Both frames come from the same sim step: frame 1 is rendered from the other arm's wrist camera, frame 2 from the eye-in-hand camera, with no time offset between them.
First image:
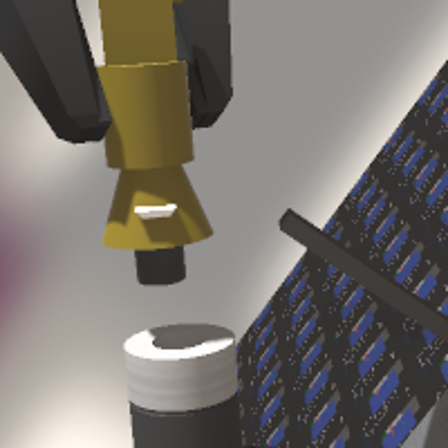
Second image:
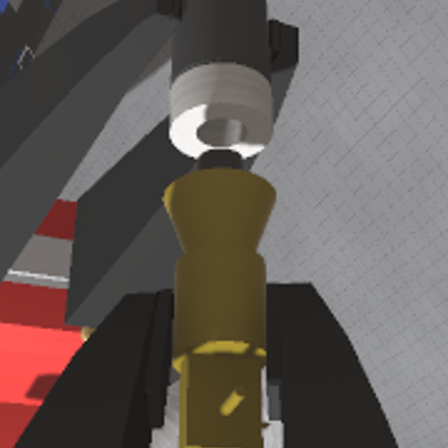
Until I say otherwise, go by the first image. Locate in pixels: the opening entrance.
[179, 340]
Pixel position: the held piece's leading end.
[162, 279]
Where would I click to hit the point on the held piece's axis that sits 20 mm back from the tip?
[147, 129]
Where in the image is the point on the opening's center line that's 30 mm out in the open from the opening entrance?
[160, 111]
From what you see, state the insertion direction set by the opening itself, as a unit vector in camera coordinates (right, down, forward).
[0.06, 0.97, 0.24]
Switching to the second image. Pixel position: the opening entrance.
[221, 133]
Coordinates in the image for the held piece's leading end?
[220, 160]
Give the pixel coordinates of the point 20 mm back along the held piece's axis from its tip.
[220, 296]
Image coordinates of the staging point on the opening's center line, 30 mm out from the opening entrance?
[224, 330]
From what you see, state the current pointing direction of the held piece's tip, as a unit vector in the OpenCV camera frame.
[-0.09, -0.78, 0.62]
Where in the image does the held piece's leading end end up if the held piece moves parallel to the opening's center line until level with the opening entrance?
[219, 115]
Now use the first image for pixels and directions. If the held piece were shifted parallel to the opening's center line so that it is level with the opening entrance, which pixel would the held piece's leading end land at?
[166, 332]
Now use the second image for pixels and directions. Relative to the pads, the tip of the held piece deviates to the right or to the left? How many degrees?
0°
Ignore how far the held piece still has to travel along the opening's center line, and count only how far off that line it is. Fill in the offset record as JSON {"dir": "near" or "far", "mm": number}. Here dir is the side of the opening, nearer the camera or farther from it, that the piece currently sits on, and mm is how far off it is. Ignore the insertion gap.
{"dir": "near", "mm": 4}
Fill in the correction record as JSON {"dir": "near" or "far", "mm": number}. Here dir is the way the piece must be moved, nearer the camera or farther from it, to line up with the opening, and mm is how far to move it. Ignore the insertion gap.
{"dir": "far", "mm": 4}
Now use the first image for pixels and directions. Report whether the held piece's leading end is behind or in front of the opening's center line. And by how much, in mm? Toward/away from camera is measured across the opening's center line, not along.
behind, 4 mm
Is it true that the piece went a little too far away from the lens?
Yes
